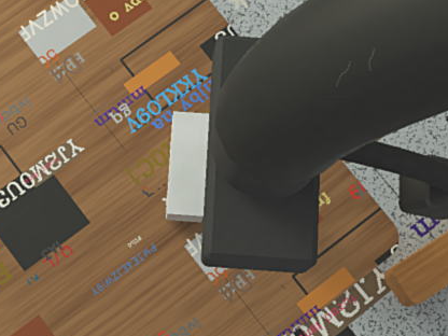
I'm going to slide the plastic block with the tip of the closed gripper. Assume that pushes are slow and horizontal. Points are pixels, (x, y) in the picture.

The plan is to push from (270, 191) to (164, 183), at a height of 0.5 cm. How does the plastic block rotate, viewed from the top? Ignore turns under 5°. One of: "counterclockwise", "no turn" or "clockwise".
clockwise
